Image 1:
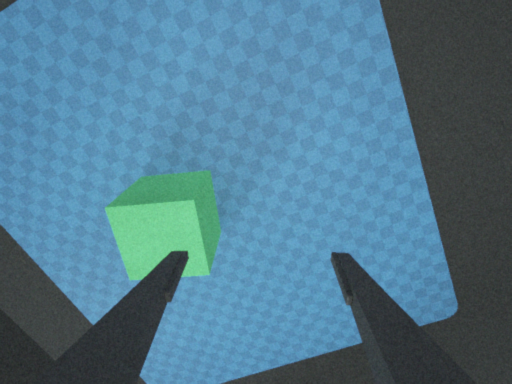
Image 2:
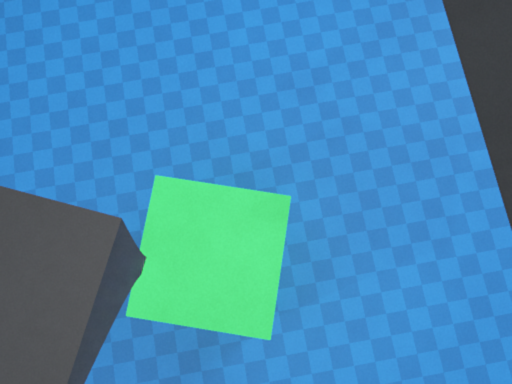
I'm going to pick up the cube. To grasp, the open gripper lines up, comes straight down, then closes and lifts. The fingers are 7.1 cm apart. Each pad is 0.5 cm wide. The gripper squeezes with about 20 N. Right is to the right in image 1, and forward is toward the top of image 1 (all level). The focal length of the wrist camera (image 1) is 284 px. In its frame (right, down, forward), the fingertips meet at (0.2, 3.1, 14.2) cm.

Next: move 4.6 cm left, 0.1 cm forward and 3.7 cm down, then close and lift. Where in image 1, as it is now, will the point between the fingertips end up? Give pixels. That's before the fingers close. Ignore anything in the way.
(186, 217)

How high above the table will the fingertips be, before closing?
3.7 cm

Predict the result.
A finger hits the cube on the way in.
